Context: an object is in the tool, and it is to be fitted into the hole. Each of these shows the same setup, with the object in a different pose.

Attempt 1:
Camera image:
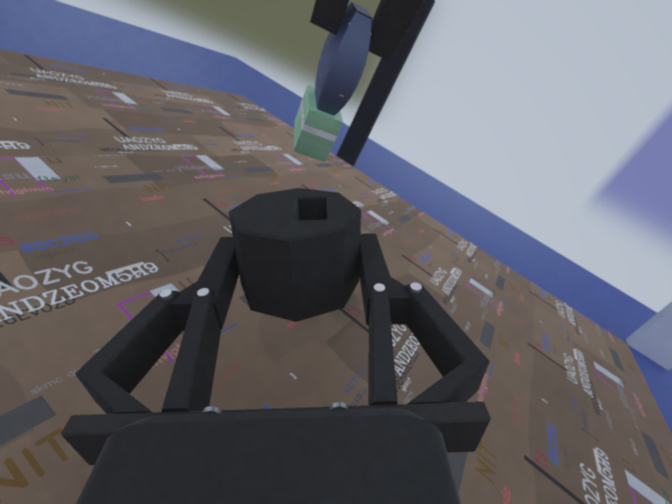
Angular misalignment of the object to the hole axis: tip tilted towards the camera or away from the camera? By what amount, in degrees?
away, 15 deg
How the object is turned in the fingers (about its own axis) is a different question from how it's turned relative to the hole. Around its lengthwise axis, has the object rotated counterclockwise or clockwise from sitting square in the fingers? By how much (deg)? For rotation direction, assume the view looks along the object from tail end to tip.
counterclockwise, 6 deg
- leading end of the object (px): (308, 142)
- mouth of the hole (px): (311, 207)
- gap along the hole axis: 29.1 mm

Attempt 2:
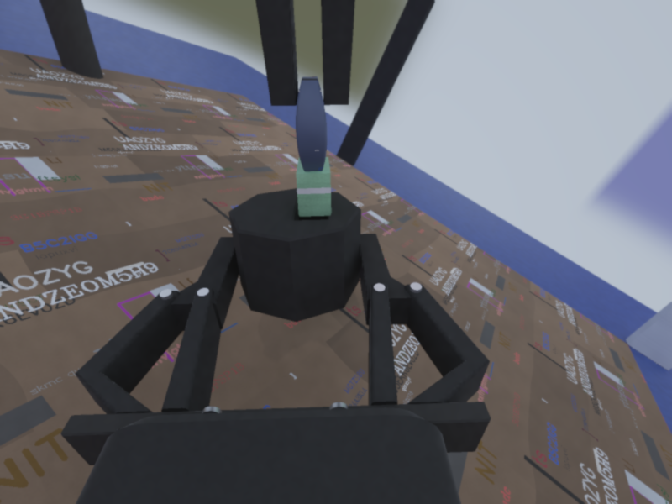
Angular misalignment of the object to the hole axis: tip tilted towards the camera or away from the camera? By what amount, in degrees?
0 deg
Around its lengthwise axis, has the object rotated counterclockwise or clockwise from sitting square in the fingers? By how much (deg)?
counterclockwise, 2 deg
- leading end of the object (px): (315, 205)
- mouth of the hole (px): (311, 207)
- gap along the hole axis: 1.4 mm

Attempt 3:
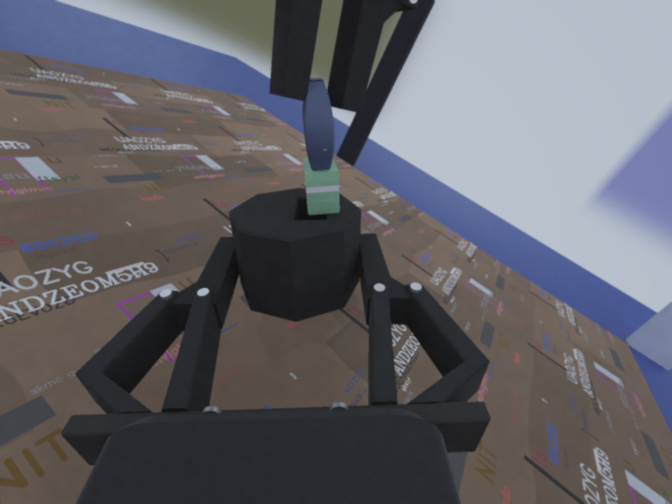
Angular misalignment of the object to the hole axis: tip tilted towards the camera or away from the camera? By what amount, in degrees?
0 deg
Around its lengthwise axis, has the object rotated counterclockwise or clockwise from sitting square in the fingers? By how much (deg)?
clockwise, 24 deg
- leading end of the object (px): (321, 203)
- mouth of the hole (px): (311, 207)
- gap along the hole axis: 0.7 mm

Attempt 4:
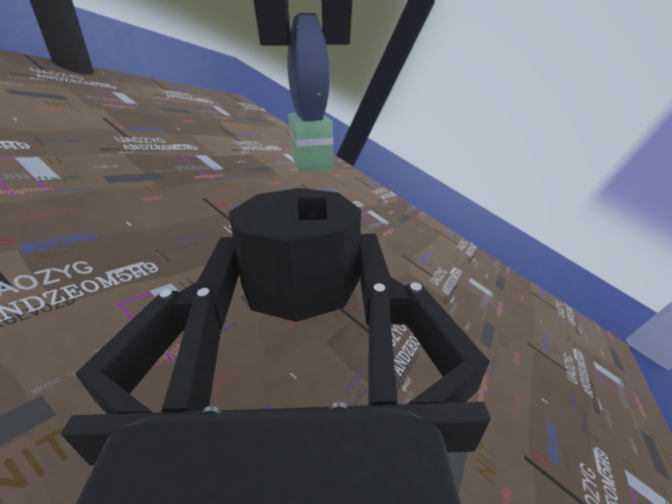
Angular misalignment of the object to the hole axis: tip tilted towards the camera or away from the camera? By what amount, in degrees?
0 deg
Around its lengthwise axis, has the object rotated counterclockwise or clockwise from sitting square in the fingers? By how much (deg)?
counterclockwise, 11 deg
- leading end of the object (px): (310, 163)
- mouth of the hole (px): (311, 207)
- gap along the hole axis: 21.8 mm

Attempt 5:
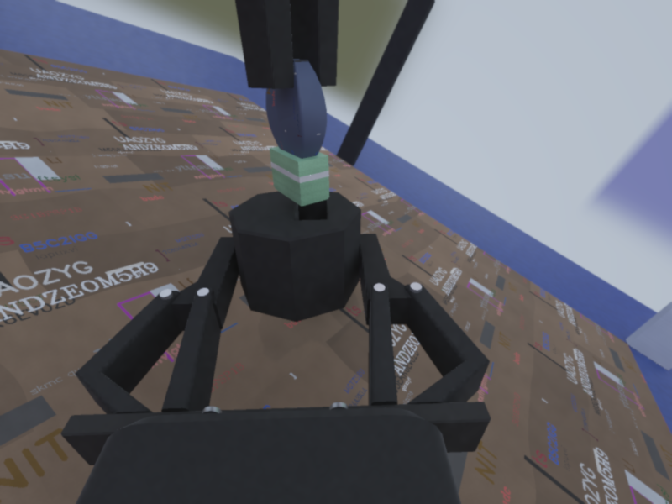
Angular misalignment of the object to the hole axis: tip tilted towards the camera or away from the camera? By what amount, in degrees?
away, 2 deg
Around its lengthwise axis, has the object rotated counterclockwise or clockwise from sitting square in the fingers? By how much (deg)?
clockwise, 14 deg
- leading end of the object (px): (300, 193)
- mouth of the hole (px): (311, 207)
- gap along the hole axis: 7.8 mm

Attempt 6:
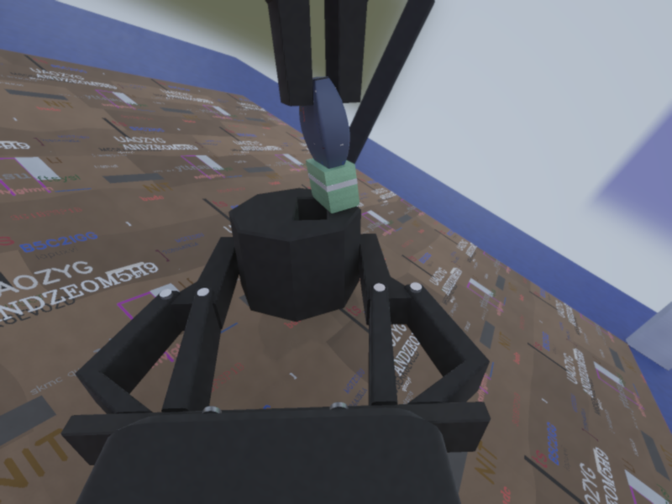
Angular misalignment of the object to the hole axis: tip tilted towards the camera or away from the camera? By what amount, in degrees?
0 deg
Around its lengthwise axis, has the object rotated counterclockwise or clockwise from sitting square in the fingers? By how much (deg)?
0 deg
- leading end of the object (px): (335, 201)
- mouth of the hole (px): (311, 207)
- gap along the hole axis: 1.6 mm

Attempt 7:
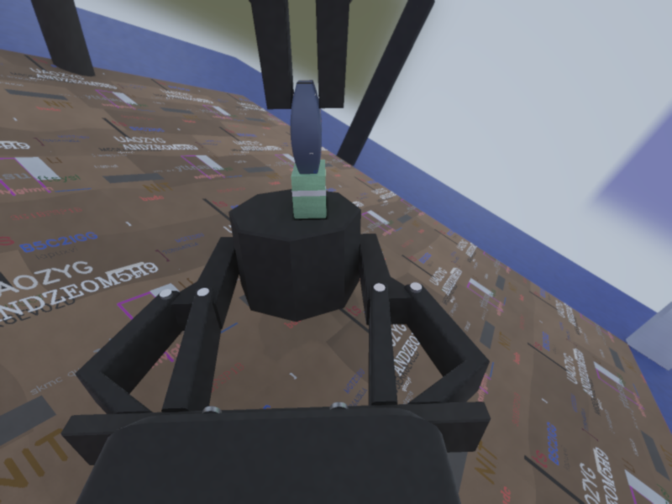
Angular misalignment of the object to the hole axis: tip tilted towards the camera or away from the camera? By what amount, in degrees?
0 deg
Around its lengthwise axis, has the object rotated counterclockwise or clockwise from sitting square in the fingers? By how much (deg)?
0 deg
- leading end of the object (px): (311, 207)
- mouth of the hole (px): (311, 207)
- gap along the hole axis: 0.1 mm

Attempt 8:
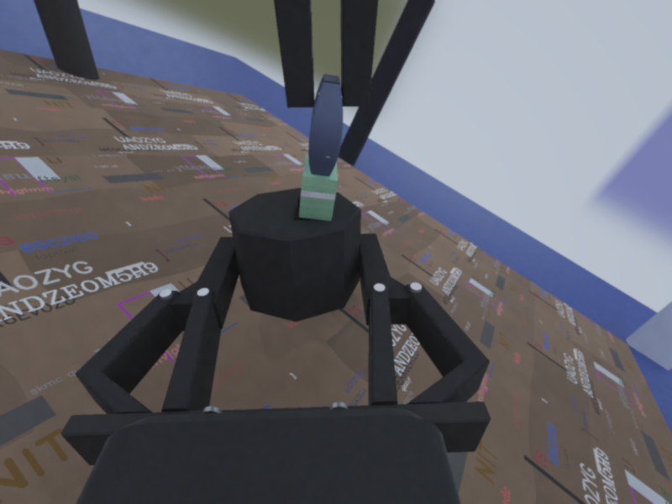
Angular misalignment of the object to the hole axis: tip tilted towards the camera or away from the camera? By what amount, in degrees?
away, 6 deg
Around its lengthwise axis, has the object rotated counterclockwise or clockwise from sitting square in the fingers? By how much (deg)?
0 deg
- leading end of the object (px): (315, 205)
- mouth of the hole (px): (311, 207)
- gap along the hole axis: 2.4 mm
